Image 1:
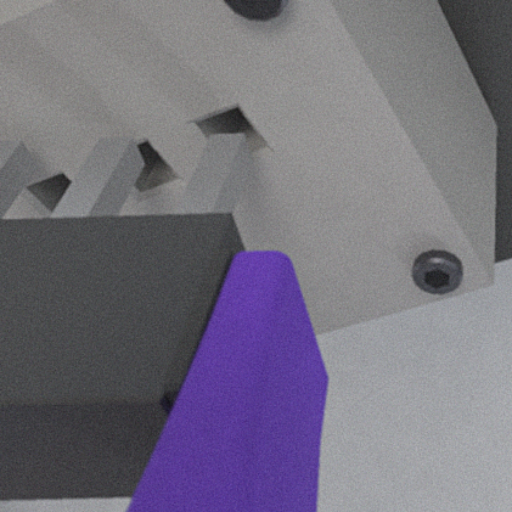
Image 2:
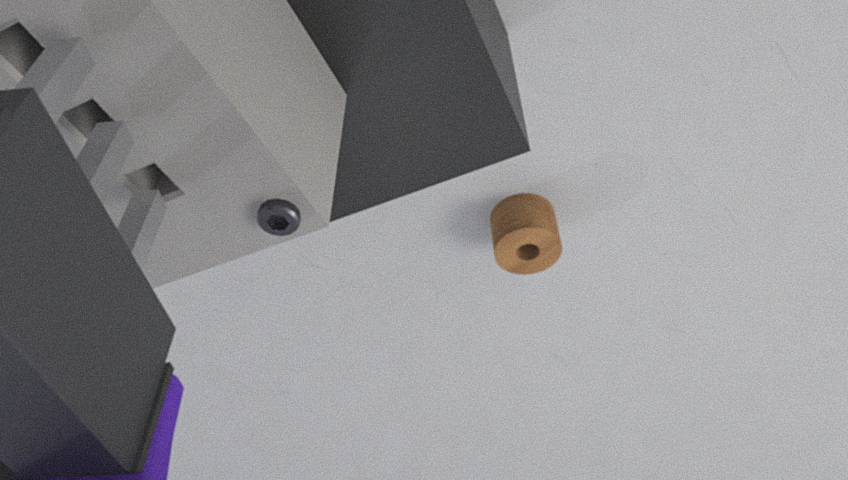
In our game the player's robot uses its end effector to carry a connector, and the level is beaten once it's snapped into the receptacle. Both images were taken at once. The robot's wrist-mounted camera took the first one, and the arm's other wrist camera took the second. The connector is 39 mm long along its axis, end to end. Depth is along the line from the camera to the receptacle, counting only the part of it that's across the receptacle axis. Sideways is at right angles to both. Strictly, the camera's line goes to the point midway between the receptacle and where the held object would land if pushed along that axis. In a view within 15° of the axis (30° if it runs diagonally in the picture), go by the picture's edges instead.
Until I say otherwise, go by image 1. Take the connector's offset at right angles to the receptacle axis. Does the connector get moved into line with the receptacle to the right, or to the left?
right
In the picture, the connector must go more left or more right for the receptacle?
More right
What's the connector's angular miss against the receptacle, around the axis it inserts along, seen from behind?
19 degrees clockwise
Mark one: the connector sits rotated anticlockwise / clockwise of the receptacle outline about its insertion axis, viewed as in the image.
clockwise
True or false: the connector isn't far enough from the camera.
True
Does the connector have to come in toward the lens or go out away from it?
out
